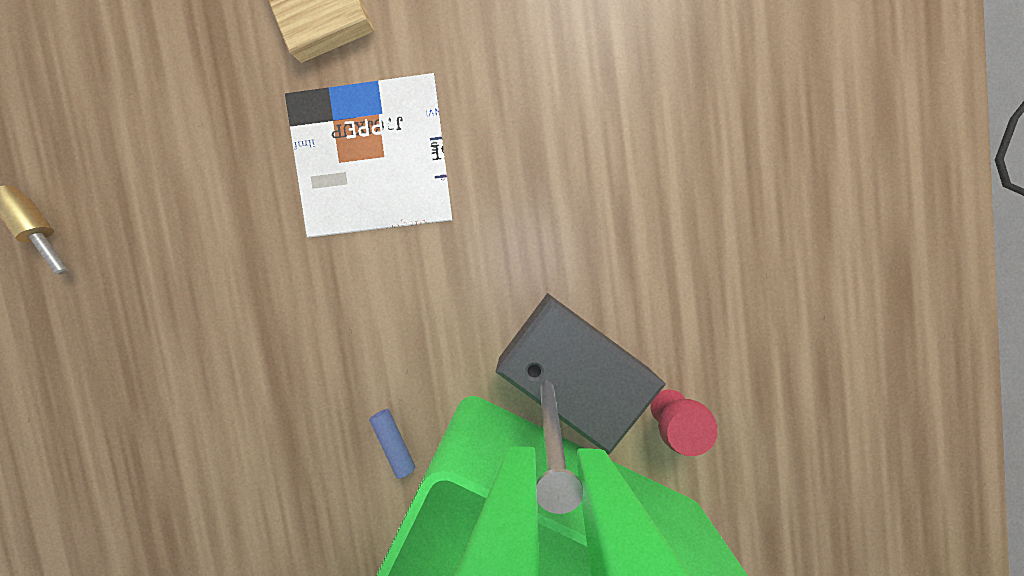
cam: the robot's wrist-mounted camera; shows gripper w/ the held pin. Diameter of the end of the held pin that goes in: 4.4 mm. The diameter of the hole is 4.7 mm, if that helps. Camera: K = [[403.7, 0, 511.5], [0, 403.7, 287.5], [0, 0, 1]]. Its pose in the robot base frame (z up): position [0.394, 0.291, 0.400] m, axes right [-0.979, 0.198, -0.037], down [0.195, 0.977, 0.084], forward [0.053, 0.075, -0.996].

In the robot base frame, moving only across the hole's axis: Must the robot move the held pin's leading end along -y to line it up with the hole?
yes

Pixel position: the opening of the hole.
(534, 371)

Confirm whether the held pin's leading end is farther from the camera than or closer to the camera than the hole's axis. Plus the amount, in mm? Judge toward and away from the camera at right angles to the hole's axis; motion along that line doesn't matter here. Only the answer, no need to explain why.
1 mm farther

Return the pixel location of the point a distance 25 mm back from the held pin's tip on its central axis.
(550, 419)

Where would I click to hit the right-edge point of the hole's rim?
(541, 371)

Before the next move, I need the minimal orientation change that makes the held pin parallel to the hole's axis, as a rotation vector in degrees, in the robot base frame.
[7, -1, 0]

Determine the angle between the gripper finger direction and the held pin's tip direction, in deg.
5.7

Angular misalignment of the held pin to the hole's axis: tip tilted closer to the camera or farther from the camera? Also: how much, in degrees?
6.9° closer

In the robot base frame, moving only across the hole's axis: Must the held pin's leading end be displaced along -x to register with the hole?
no

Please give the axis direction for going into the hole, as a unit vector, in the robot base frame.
[0.00, 0.00, -1.00]

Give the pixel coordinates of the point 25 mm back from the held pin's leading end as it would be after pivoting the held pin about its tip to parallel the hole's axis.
(550, 408)

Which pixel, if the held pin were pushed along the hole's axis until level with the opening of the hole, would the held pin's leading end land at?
(545, 374)
